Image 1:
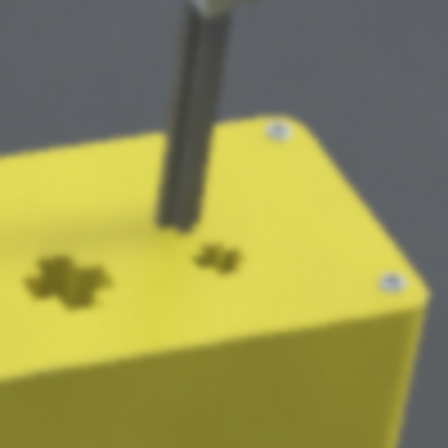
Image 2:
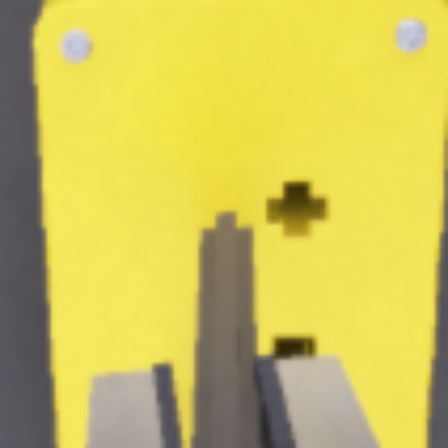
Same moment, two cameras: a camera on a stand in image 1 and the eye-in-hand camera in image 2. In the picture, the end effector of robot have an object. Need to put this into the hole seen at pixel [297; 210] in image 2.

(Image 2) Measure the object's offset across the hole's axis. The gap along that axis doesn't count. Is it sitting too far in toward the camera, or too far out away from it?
Too far out away from it
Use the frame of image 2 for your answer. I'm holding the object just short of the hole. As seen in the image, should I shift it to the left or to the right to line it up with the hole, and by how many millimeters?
To the right, 9.6 mm
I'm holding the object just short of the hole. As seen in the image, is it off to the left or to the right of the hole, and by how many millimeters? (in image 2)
To the left, 9.6 mm
